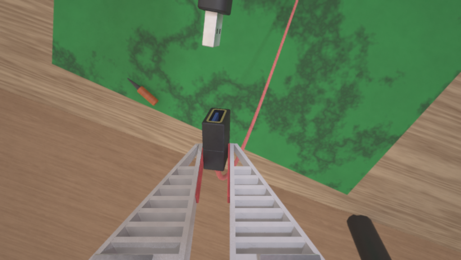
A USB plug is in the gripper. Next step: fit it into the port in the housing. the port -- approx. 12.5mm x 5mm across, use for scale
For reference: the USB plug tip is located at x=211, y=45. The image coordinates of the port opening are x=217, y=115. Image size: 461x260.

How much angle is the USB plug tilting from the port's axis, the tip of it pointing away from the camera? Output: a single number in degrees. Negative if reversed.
-3.0
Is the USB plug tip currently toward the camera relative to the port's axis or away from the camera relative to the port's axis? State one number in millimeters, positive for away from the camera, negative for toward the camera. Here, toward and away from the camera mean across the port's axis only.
3.7
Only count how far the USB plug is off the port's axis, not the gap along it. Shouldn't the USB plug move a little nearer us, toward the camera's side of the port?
Yes
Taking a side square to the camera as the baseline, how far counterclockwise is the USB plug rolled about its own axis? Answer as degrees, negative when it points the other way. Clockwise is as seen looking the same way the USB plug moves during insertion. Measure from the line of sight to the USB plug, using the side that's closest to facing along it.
-12.3
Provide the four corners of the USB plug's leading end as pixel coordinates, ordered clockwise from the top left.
x=201, y=45, x=209, y=44, x=219, y=45, x=213, y=47
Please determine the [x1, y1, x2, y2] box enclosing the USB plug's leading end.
[201, 44, 219, 47]
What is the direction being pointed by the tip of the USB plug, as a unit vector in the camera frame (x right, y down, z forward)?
[-0.16, 0.90, 0.41]
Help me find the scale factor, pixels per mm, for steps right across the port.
2.3
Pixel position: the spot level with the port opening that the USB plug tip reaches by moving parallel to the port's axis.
x=212, y=112
